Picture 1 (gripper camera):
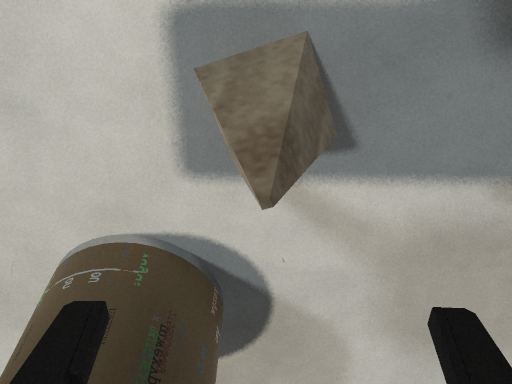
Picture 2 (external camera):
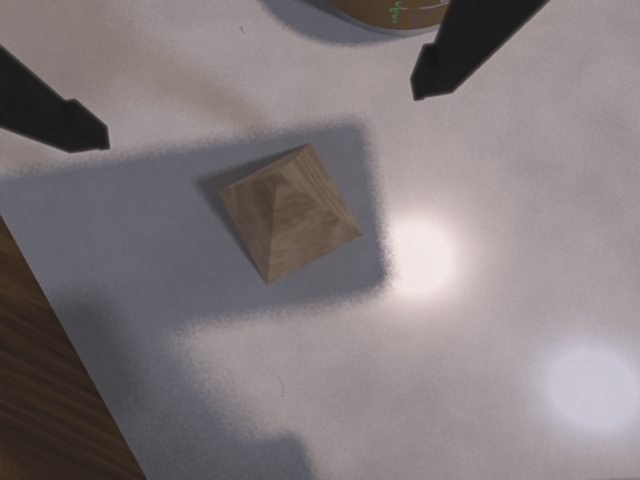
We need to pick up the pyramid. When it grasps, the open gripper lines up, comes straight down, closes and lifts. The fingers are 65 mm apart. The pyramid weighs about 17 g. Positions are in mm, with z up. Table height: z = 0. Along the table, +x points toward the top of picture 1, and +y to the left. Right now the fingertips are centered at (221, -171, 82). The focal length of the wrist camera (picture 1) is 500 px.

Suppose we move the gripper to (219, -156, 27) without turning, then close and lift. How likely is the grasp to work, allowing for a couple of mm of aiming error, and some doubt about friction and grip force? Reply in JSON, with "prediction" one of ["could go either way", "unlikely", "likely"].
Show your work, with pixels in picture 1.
Open fingertips: (108, 169) and (328, 172)
Their height above the table: 27 mm
Way in: clear.
The fingers overlap it by 16 mm from their tips.
They only catch its edge, so the first finger pushes it aside.
Answer: {"prediction": "unlikely"}

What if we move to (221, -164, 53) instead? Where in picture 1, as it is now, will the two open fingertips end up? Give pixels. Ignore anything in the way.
(109, 220) and (367, 224)
